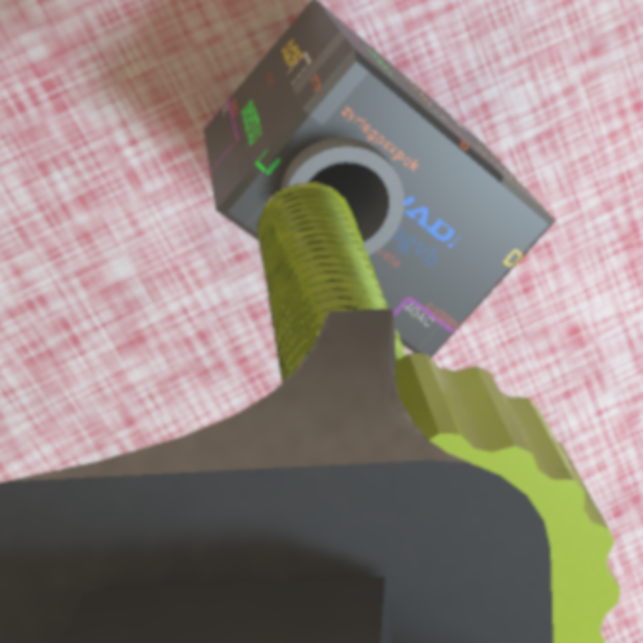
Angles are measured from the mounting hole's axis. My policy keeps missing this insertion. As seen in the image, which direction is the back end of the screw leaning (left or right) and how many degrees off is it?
Left, 2 degrees
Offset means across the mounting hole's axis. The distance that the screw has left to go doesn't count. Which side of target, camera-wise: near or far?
Near.
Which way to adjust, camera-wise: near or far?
Far.
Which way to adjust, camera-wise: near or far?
Far.
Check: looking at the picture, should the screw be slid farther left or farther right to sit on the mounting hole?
Farther right
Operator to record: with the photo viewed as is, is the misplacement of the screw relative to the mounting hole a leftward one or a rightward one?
Leftward
